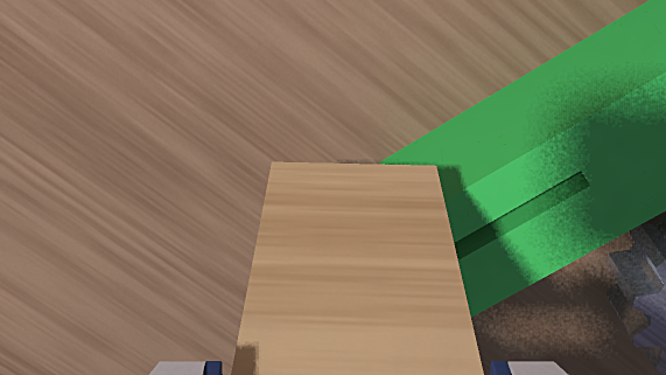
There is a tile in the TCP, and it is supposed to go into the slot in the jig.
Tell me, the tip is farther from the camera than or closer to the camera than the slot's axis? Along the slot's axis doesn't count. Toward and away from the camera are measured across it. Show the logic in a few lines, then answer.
Tip at [353, 168], slot at [514, 218]
Gap along the axis ≈ 9.5 mm
Pushed straight in, it lands at [350, 149]
Its miss has a component of 112.9 px closer to the camera
Scale that way ≈ 3.82 px/mm
Offset = 112.9 / 3.82 = 29.6 mm
=> closer

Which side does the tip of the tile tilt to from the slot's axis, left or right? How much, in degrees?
right, 3°

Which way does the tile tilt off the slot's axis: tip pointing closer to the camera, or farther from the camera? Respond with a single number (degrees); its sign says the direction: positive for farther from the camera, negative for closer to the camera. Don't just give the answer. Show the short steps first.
If it were straight, the tile would be seen about 28° from end-on
It's seen about 26° from end-on
Its back end leans 28 - 26 = 2° closer to the camera, so its tip points farther from the camera
=> +2

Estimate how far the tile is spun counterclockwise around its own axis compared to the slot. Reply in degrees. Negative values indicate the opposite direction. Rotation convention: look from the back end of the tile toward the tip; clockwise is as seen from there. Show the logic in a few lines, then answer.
Across its tip, its midline runs from [271, 166] to [436, 170]
Matched to the slot, that would run from [286, 208] to [423, 127]
So it's rolled about 34° clockwise
=> -34
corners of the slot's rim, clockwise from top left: [440, 250], [580, 170], [590, 185], [450, 264]
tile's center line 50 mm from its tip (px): [355, 308]
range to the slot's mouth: 20.9 cm
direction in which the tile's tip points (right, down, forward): [0.05, -0.30, 0.95]
